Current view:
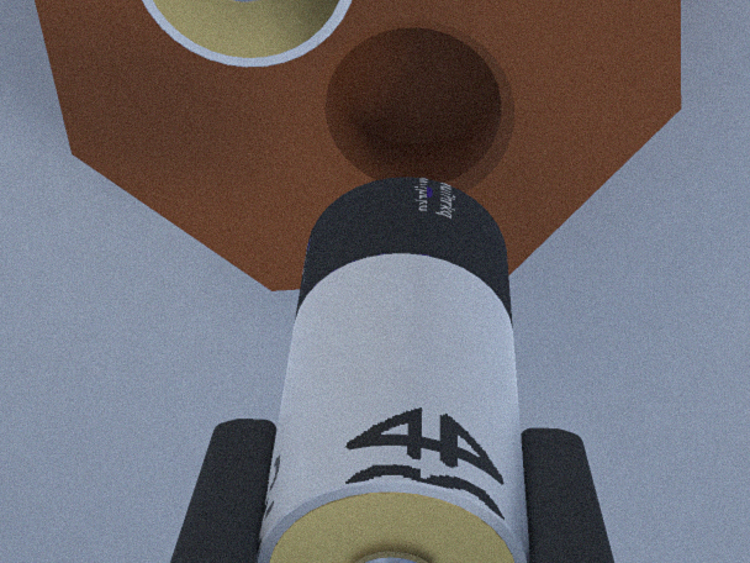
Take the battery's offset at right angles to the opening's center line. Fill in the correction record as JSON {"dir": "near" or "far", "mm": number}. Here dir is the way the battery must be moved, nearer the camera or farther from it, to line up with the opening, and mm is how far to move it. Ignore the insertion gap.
{"dir": "near", "mm": 6.6}
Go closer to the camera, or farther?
Closer.
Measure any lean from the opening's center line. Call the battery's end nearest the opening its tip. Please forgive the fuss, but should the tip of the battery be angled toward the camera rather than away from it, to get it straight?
No
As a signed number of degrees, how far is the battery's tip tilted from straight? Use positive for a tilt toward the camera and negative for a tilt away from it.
+5°
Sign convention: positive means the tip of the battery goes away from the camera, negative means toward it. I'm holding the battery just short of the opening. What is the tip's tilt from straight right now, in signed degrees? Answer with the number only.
-5
